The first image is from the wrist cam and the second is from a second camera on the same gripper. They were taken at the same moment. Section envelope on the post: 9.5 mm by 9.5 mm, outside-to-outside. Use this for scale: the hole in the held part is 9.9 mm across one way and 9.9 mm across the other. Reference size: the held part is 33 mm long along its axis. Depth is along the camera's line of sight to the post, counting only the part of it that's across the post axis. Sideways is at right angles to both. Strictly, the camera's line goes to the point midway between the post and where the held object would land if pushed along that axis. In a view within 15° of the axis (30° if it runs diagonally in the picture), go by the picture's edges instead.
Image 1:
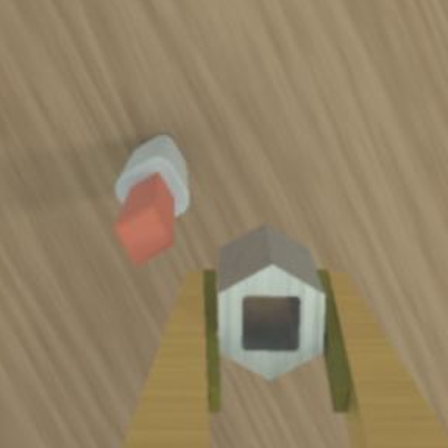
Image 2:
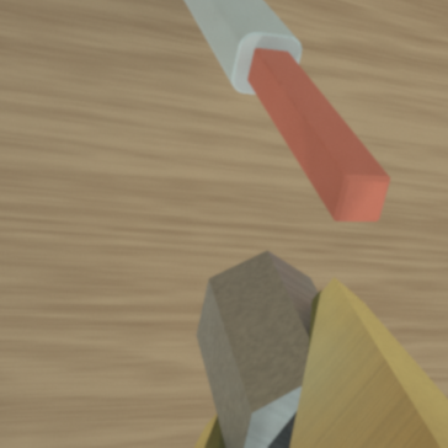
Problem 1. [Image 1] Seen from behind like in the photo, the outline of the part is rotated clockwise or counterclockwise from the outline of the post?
clockwise
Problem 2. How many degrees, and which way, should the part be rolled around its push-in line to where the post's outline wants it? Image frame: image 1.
30° counterclockwise.
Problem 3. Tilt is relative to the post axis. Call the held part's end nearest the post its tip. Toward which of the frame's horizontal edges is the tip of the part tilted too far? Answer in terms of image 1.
Toward the top edge
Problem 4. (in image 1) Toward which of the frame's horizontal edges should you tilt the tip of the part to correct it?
Toward the bottom edge
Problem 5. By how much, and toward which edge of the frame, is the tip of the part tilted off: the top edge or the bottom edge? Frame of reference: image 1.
3° toward the top edge
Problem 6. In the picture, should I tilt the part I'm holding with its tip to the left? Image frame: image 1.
Yes
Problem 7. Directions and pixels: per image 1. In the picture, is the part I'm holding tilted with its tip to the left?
No
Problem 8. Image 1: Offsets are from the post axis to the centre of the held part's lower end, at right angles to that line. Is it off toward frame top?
No
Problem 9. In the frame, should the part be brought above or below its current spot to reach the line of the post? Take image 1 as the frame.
Above
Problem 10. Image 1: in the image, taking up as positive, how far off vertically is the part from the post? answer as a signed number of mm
-7 mm
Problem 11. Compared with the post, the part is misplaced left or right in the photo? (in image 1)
Right
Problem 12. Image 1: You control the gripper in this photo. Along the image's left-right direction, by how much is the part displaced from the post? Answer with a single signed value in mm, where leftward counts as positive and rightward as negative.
-24 mm
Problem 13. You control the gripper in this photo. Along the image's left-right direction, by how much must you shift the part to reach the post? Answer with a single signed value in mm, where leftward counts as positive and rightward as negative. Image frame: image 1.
+24 mm
